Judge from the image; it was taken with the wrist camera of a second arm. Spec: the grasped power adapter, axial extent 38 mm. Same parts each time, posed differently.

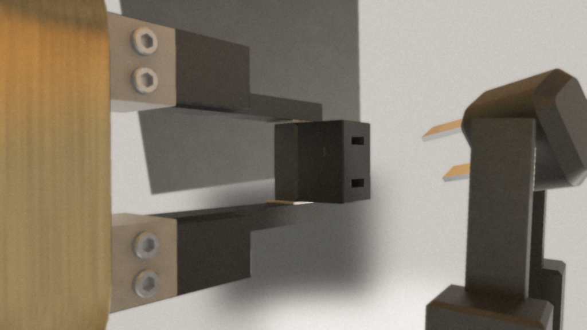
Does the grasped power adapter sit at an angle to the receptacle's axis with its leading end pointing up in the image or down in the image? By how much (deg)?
down, 9°

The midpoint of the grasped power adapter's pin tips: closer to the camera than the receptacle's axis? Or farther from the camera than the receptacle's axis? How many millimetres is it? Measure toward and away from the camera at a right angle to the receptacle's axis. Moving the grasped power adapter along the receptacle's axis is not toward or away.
farther, 4 mm
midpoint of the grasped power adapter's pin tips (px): [437, 154]
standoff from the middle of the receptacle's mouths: 23 mm

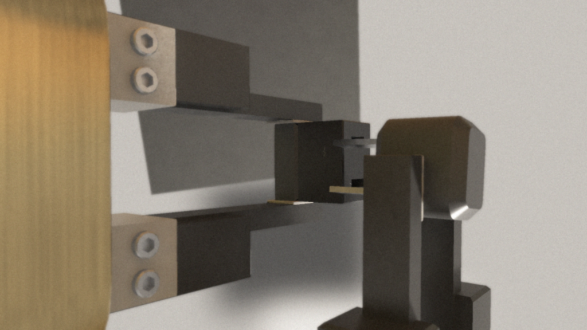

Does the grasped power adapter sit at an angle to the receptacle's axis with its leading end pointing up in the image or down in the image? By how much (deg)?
up, 1°

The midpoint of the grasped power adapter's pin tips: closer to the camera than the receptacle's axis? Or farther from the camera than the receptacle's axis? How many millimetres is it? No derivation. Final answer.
closer, 12 mm
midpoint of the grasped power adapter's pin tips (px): [336, 166]
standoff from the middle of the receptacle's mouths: 1 mm

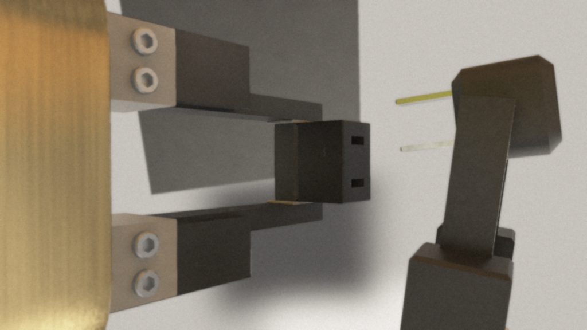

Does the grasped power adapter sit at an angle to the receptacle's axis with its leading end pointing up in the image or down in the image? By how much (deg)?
down, 5°

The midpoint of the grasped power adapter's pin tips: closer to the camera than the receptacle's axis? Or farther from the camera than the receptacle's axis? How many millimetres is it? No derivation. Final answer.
closer, 2 mm
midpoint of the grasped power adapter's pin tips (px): [400, 126]
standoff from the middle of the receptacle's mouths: 15 mm
